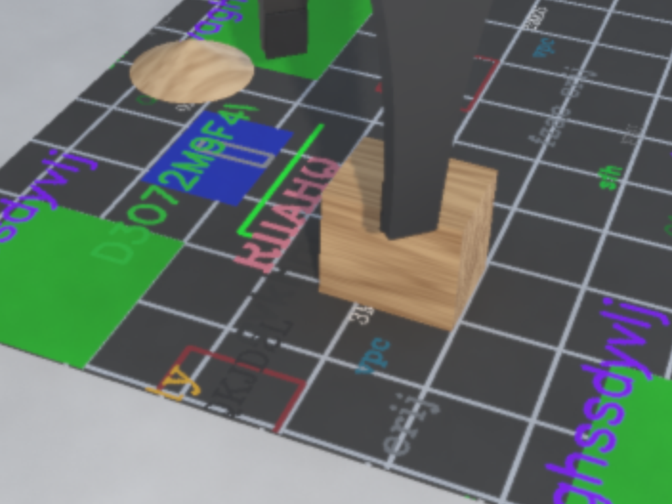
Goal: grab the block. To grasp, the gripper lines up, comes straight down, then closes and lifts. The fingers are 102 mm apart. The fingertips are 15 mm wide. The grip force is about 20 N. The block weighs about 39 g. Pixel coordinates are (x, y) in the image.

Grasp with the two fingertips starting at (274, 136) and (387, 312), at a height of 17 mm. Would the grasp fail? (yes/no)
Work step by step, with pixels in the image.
Way in: clear.
The fingers overlap it by 23 mm from their tips.
They meet a corner or a slope.
That's too steep for friction to hold.
Answer: yes
